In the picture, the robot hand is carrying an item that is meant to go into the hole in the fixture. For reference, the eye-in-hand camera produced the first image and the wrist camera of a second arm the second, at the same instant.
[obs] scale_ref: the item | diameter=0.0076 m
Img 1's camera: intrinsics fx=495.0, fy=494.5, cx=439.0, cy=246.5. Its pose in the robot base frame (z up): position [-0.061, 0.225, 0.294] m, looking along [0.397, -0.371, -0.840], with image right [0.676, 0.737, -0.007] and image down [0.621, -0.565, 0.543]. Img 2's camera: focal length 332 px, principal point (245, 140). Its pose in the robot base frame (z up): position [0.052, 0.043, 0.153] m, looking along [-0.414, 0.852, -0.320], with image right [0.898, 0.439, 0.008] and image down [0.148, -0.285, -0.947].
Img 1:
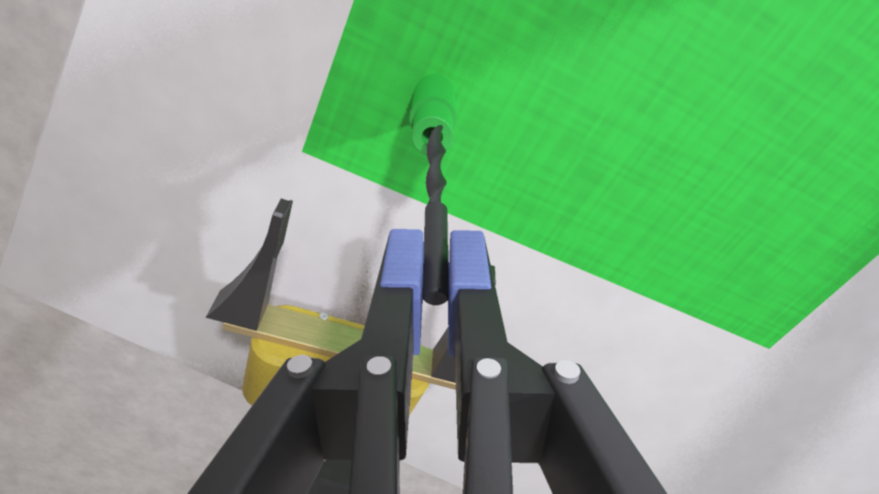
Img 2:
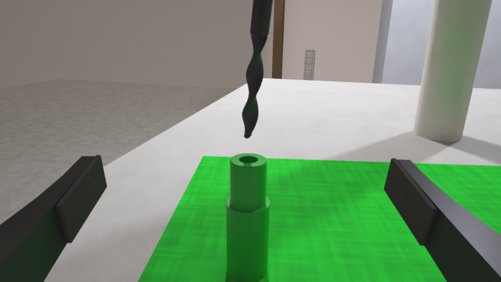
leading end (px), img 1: (436, 131)
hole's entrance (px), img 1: (432, 137)
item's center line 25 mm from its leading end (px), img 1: (436, 170)
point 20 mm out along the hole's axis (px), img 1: (431, 155)
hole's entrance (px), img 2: (248, 159)
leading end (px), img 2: (247, 134)
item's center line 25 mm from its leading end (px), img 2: (253, 84)
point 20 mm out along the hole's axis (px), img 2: (249, 117)
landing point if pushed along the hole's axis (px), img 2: (247, 154)
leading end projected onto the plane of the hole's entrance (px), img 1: (436, 123)

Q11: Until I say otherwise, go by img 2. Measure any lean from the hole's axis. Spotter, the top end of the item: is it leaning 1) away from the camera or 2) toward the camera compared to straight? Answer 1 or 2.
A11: 2

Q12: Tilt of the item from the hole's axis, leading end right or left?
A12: left

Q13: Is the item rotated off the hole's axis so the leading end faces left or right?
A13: left

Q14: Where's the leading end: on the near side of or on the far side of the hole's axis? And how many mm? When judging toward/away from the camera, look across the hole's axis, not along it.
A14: far side, 6.2 mm

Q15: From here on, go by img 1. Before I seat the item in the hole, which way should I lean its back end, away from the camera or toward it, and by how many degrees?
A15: Toward the camera, by 12.4 degrees.

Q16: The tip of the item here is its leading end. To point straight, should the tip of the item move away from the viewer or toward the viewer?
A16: away
